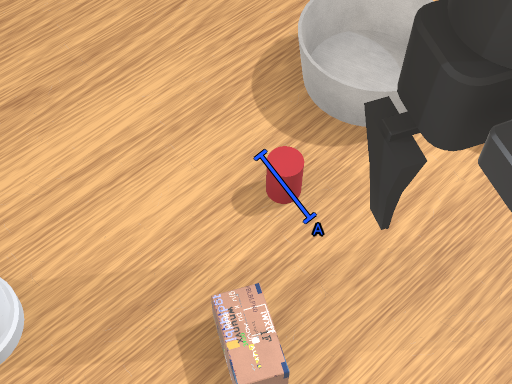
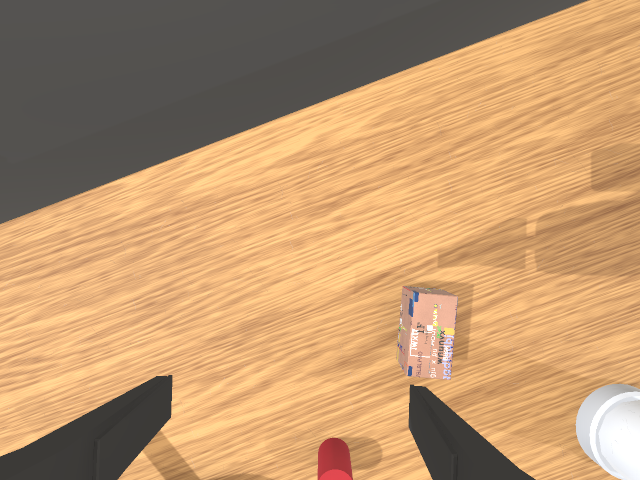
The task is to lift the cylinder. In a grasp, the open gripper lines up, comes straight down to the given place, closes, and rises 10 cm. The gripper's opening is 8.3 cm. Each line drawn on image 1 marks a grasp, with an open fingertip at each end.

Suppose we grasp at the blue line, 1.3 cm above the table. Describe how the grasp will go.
It's held firmly, and lifts cleanly.

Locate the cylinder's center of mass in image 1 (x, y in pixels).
[284, 175]
